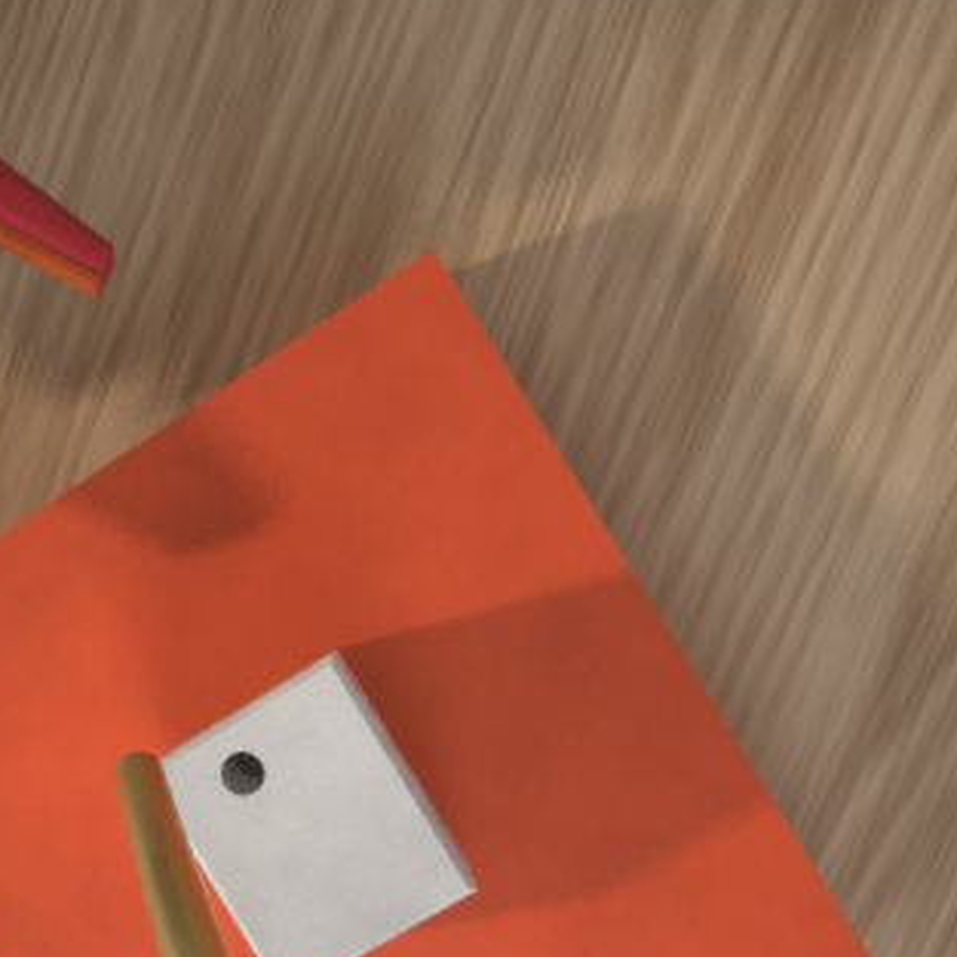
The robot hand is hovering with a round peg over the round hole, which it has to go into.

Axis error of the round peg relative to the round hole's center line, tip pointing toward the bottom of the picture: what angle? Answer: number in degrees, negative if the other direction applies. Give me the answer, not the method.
-19

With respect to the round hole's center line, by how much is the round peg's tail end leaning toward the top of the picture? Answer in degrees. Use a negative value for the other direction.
-19

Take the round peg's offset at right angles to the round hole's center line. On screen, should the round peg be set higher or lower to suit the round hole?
lower

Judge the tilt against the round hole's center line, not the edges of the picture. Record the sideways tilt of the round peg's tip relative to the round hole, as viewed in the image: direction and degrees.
Left, 18°

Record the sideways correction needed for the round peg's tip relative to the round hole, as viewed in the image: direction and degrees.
Right, 18°

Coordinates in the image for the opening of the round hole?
(242, 773)

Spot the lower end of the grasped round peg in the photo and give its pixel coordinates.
(138, 774)

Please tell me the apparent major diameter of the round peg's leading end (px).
51 px

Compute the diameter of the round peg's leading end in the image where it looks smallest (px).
44 px

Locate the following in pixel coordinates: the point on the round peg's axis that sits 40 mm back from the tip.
(185, 924)

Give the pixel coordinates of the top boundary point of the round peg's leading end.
(139, 751)

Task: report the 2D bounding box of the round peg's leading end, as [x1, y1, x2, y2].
[112, 751, 163, 796]

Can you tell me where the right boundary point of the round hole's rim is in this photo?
(265, 774)

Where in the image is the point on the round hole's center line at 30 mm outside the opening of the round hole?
(224, 799)

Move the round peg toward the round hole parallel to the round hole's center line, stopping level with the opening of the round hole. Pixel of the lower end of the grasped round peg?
(182, 740)

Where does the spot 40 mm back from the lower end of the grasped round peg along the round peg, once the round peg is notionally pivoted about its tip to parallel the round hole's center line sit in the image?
(74, 821)
